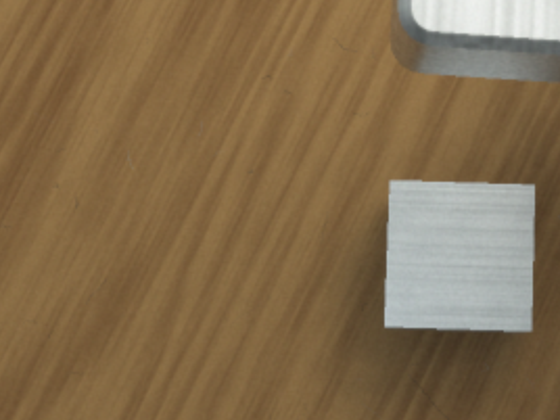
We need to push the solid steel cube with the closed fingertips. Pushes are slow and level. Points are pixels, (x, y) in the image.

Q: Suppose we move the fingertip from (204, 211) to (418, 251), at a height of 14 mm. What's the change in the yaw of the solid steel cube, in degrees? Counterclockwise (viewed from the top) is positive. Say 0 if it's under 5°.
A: 0
